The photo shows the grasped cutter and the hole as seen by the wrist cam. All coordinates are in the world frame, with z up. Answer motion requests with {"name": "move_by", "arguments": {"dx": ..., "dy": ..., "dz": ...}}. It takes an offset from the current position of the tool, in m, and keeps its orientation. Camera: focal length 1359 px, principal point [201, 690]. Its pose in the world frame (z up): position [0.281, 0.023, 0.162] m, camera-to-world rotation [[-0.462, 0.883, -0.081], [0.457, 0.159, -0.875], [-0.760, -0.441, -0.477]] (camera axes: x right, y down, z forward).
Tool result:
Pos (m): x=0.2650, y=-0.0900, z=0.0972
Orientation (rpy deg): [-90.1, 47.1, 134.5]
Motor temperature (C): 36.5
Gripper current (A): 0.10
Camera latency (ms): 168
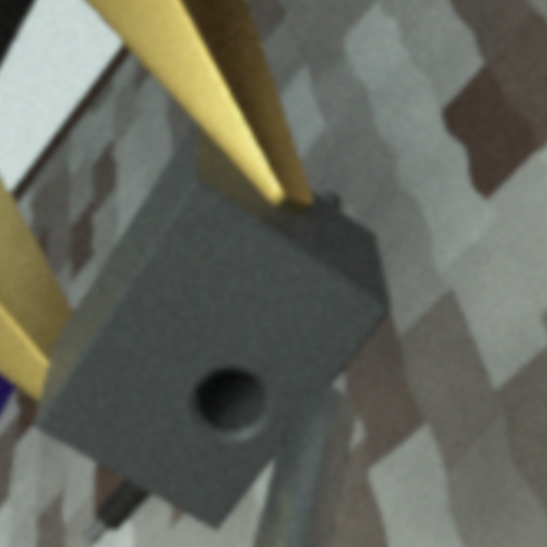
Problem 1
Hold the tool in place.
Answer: {"name": "move_by", "arguments": {"dx": 0.0000, "dy": 0.0000, "dz": 0.0000}}
